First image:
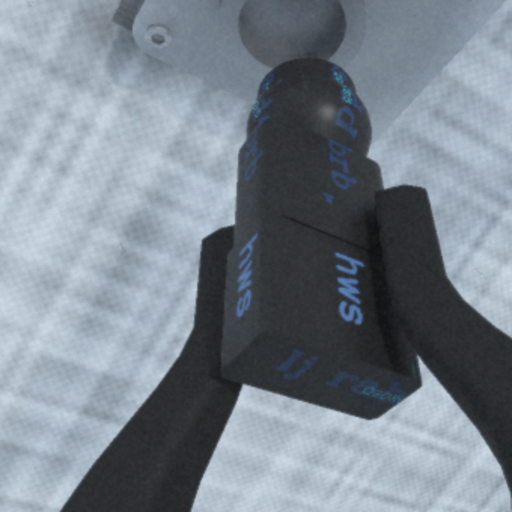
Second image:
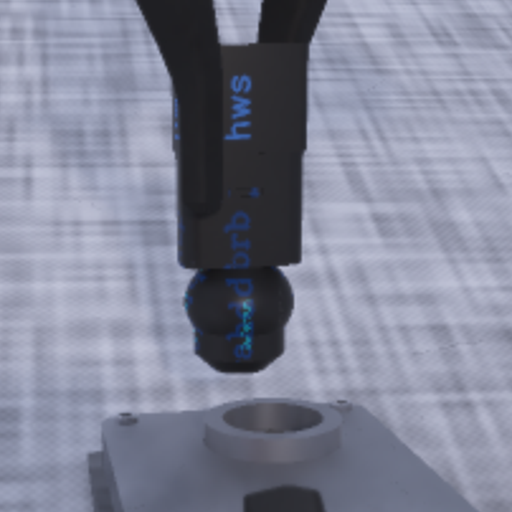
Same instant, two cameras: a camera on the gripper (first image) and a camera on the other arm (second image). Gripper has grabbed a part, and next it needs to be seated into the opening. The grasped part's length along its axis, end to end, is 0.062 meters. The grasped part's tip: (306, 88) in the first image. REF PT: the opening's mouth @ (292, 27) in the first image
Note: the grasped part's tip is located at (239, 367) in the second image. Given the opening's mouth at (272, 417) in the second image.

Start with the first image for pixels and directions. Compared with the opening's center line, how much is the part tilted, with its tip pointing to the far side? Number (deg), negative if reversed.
+1
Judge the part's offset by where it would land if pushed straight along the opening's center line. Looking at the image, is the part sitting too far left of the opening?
No
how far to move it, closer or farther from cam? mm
closer, 7.4 mm
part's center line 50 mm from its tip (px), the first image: (319, 302)
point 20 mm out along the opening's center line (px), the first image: (293, 90)
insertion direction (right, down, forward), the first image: [-0.03, -0.70, 0.72]
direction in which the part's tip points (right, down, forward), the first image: [-0.04, -0.69, 0.72]
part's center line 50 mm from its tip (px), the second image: (238, 111)
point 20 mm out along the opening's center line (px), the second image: (273, 321)
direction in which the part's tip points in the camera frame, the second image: [0.02, 0.93, 0.36]
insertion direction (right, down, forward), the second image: [0.01, 0.94, 0.34]
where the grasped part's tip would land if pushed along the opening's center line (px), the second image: (239, 412)
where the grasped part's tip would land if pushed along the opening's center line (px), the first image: (305, 58)
